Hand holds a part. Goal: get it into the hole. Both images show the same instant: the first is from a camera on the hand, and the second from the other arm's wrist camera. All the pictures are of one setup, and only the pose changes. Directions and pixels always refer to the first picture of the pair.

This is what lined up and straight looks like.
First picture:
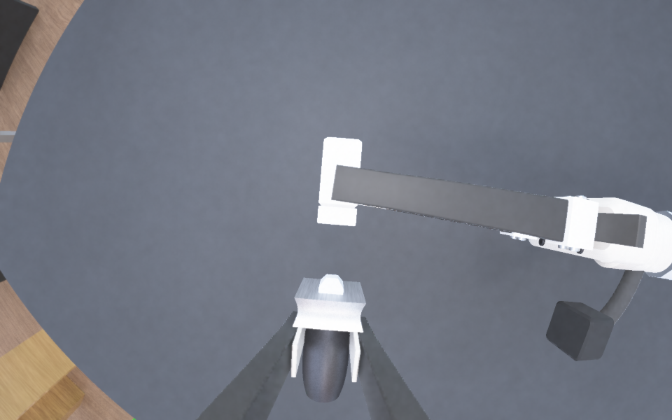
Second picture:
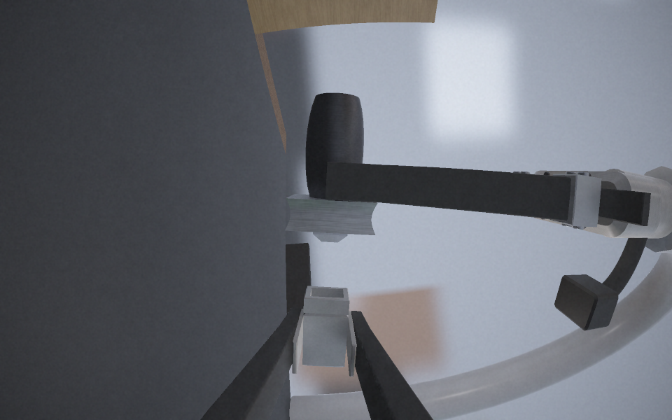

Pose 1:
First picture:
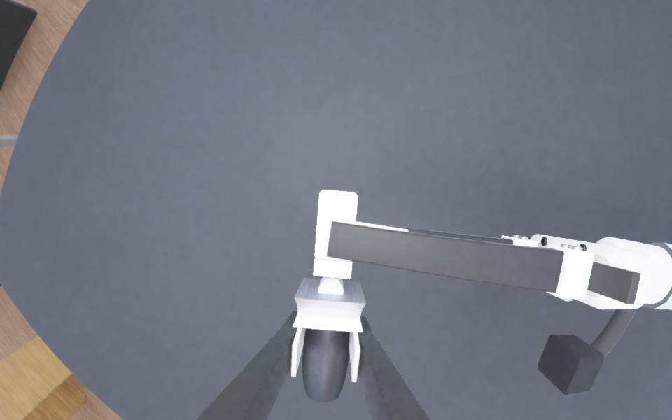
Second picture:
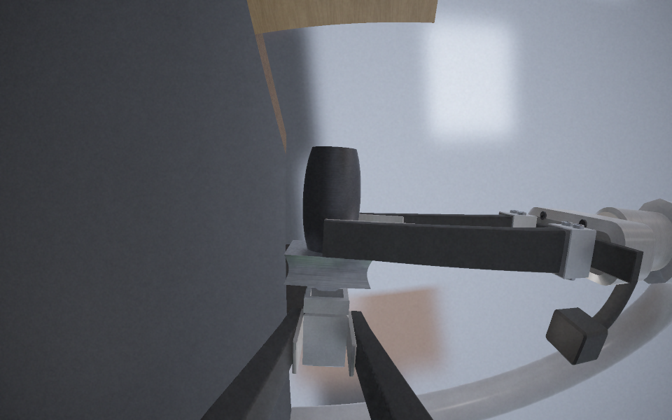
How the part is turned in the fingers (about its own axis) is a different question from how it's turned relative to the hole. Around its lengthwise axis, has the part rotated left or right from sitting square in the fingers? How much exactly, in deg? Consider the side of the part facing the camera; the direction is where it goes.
0°

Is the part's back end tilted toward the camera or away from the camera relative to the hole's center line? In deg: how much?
0°

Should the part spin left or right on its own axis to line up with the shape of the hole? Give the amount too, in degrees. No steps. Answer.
0°

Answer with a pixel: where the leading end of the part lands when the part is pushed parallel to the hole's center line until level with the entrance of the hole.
[332, 272]

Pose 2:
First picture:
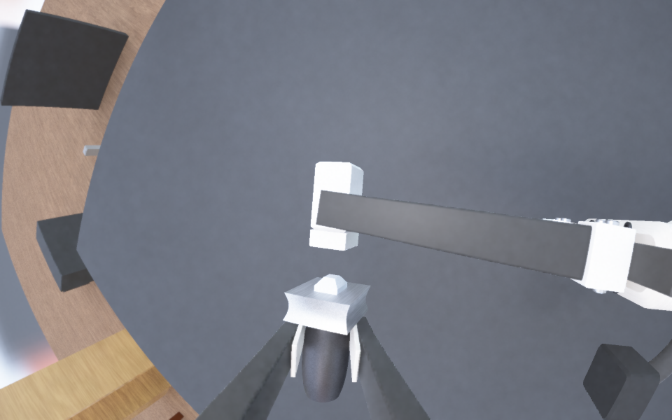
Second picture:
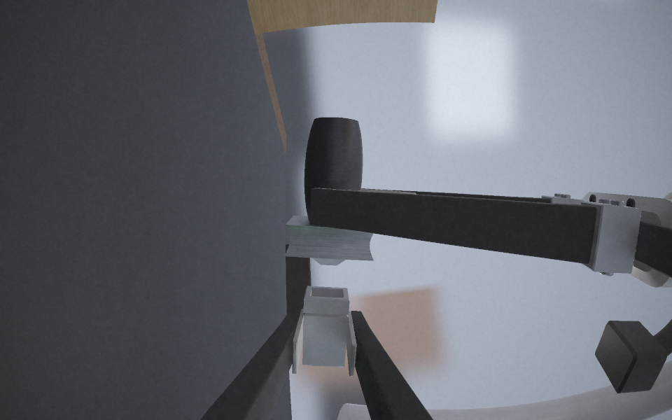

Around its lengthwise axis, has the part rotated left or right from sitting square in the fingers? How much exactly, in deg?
left, 19°

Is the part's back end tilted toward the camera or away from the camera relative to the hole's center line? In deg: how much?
0°

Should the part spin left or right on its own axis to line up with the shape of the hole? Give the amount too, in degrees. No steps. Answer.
0°

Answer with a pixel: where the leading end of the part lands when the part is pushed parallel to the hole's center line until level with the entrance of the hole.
[334, 246]

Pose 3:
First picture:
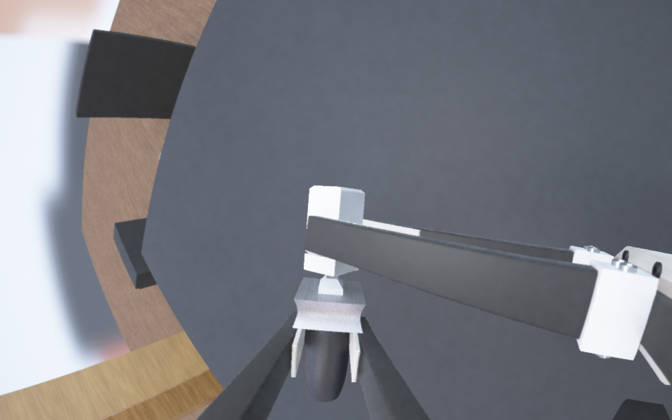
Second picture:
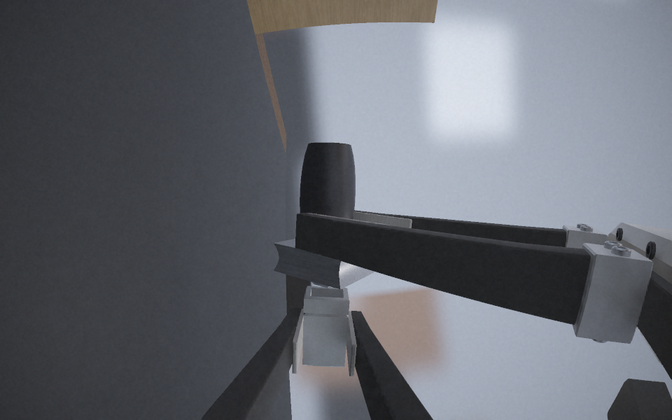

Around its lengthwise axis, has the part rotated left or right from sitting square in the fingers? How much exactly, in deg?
0°

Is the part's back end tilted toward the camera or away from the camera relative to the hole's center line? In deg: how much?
away, 1°

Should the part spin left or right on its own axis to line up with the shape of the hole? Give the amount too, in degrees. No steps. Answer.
left, 34°

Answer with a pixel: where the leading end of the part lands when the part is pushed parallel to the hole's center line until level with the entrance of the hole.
[332, 269]

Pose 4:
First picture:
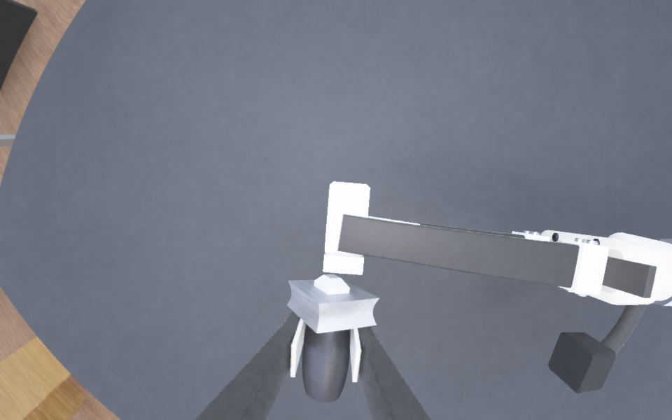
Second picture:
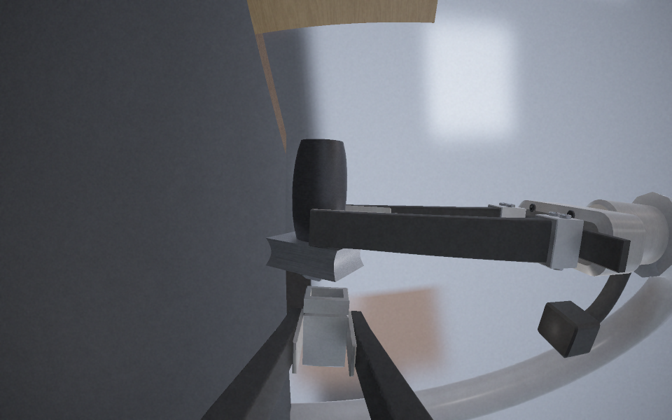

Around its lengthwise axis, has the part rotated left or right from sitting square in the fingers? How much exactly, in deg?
right, 28°

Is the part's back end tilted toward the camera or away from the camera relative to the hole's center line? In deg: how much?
0°

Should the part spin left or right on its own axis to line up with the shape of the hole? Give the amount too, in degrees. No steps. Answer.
left, 28°

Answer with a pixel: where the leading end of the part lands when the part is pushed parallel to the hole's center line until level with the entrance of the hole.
[333, 265]

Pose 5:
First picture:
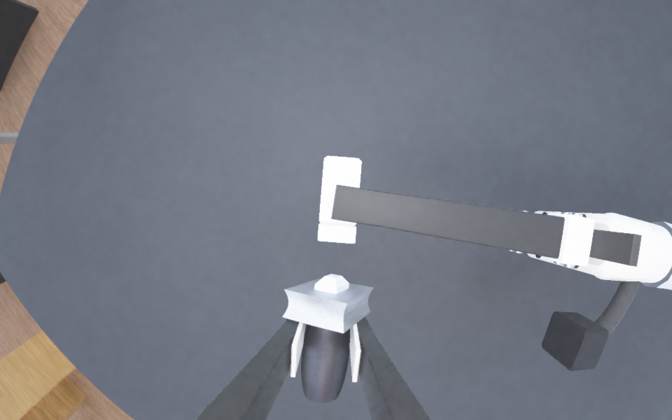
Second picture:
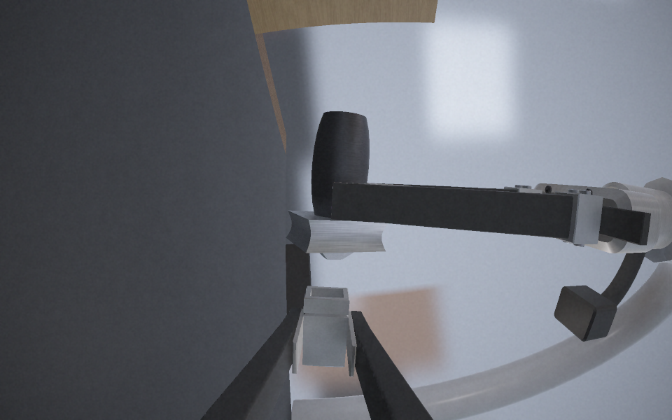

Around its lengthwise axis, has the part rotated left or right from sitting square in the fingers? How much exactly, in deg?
left, 24°

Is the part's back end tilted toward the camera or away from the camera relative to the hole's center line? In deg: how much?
toward, 2°

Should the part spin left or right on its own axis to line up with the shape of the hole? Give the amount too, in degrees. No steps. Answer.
right, 24°

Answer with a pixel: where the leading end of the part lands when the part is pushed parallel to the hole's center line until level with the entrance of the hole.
[336, 240]
